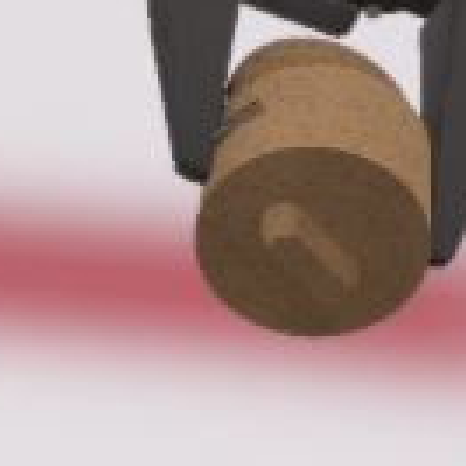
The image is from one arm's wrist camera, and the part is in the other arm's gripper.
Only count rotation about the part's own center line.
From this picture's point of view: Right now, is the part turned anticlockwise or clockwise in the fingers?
clockwise
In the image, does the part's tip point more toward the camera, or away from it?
toward
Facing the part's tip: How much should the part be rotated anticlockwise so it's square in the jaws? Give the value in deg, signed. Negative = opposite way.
+24
